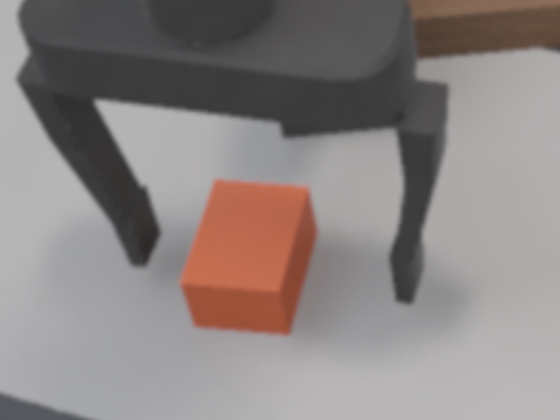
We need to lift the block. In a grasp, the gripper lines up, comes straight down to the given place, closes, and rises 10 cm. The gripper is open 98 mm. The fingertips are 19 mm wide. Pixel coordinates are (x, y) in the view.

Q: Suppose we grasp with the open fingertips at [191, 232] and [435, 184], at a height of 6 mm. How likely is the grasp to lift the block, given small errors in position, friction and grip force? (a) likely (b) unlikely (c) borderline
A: b
